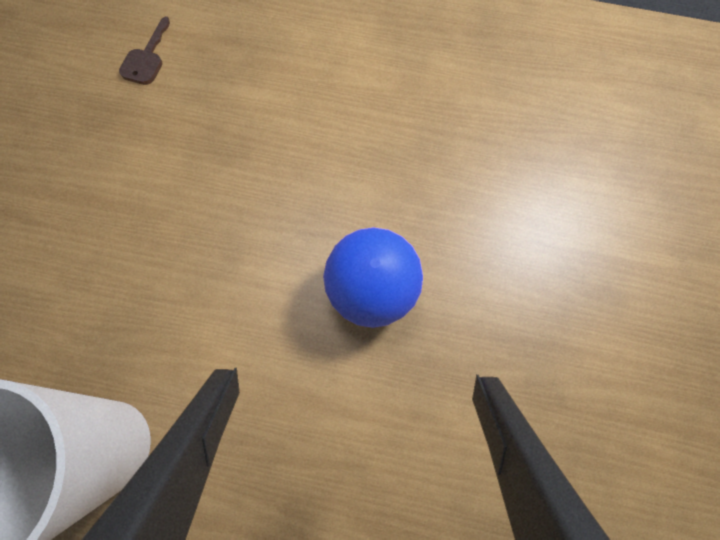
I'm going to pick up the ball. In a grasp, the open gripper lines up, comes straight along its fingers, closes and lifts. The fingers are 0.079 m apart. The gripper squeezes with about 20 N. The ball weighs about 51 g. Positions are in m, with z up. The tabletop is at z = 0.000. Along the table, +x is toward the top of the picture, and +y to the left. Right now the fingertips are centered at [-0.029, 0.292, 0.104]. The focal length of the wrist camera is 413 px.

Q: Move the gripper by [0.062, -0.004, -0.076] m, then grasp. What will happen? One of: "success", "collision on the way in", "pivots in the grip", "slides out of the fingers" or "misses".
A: success

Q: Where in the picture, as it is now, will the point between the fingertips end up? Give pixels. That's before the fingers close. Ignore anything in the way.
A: [363, 269]
